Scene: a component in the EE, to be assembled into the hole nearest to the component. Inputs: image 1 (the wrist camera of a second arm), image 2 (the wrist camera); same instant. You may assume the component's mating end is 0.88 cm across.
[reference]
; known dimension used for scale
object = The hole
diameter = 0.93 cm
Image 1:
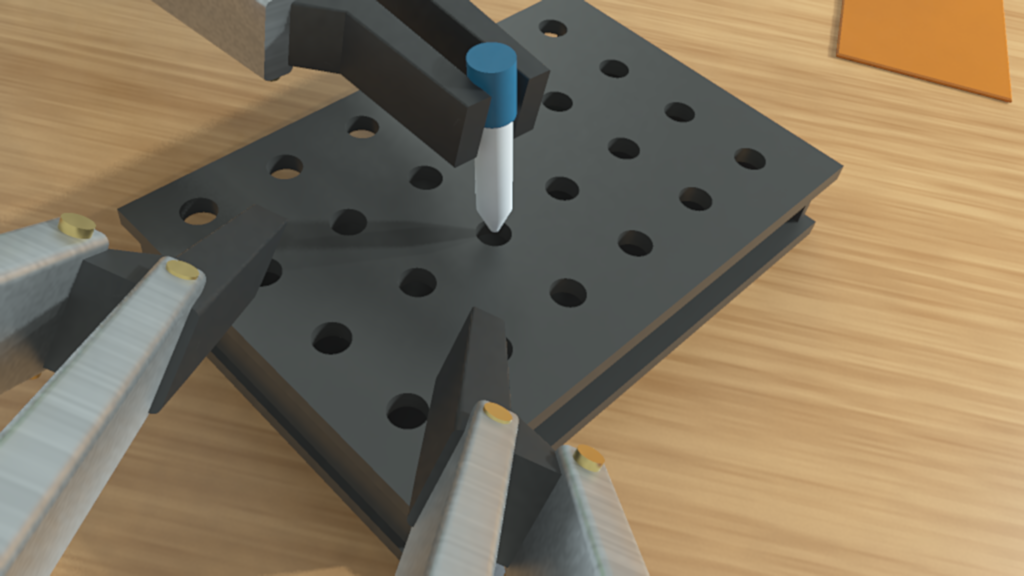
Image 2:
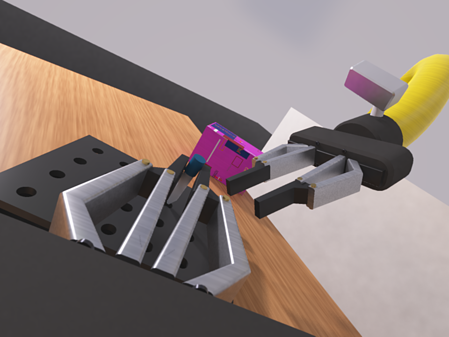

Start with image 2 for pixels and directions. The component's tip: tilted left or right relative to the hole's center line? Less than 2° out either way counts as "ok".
Left
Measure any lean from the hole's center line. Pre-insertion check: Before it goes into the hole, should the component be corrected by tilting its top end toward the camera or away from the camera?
Its top end should be tilted 4.3° away from the camera.
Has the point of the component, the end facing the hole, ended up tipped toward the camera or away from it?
Away from it
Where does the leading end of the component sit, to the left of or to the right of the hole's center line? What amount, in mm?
0 mm
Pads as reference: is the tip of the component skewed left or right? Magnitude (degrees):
Left, 8.8°
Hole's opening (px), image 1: (493, 232)
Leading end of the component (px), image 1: (494, 228)
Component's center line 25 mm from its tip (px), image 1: (493, 153)
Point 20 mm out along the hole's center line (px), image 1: (502, 174)
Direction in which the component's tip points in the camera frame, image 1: [0.00, 0.65, 0.76]
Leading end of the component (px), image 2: (168, 203)
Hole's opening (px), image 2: (167, 204)
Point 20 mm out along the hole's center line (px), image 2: (177, 186)
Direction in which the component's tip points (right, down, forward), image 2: [-0.57, 0.72, 0.39]
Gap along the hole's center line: 1 mm
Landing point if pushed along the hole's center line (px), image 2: (167, 204)
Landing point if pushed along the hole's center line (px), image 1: (494, 232)
